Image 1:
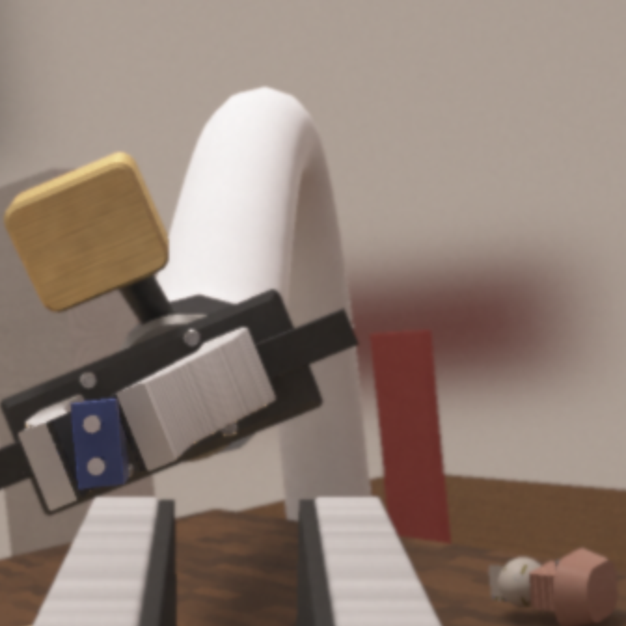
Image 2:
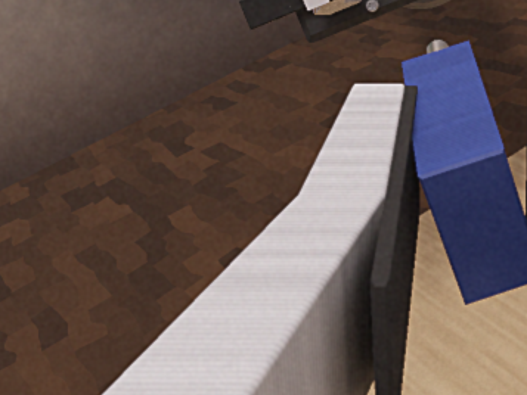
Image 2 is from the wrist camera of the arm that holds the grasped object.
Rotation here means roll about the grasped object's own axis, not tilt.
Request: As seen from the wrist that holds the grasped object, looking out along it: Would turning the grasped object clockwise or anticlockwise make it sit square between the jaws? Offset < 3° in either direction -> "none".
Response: Clockwise
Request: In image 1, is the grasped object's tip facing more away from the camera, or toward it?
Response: Toward
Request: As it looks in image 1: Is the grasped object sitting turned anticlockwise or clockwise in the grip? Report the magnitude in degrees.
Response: 16.0° clockwise
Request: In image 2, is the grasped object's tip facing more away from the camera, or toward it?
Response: Away
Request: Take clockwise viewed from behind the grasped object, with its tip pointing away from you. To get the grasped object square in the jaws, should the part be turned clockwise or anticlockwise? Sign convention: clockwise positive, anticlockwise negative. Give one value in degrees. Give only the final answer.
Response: 16.0
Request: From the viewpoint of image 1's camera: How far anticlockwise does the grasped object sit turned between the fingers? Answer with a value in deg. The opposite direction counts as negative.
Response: -16.0
